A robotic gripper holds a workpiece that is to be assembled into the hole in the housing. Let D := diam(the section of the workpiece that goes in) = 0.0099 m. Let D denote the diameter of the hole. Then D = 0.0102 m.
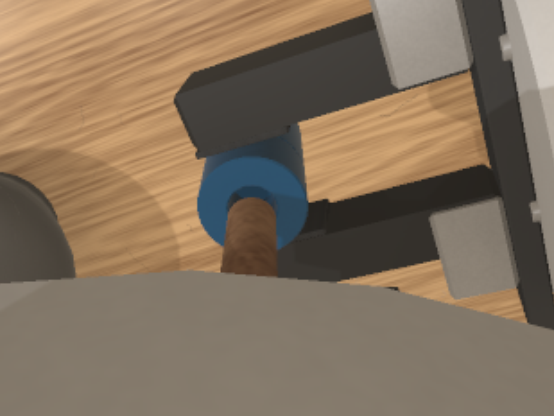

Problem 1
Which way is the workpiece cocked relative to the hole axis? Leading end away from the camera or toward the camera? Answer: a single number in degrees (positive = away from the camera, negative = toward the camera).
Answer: +5
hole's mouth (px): [252, 208]
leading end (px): [251, 219]
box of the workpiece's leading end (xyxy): [227, 197, 276, 241]
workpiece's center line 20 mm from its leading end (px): [249, 267]
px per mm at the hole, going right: 4.8
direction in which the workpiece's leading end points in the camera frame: [-0.01, -0.46, 0.89]
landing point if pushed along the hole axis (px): [252, 208]
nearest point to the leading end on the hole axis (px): [252, 219]
